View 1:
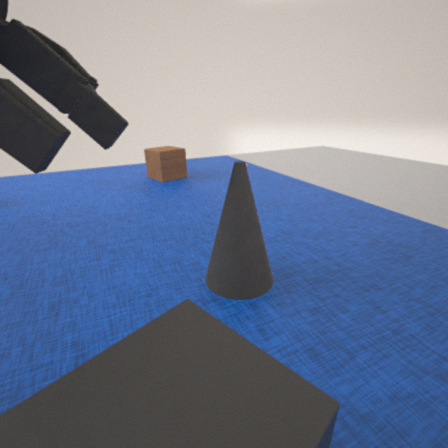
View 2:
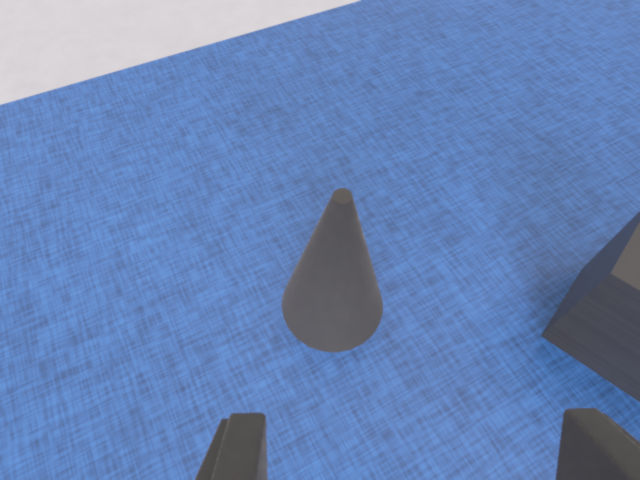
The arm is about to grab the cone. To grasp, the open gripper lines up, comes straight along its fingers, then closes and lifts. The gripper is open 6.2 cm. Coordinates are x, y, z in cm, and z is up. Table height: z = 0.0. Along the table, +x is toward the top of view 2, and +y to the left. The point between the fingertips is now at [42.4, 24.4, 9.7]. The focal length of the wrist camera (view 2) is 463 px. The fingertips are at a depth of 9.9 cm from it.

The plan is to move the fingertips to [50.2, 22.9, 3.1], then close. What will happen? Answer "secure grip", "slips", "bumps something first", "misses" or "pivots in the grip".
bumps something first

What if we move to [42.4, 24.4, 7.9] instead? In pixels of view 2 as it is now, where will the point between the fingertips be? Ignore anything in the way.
[399, 470]

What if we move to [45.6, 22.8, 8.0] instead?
[445, 343]
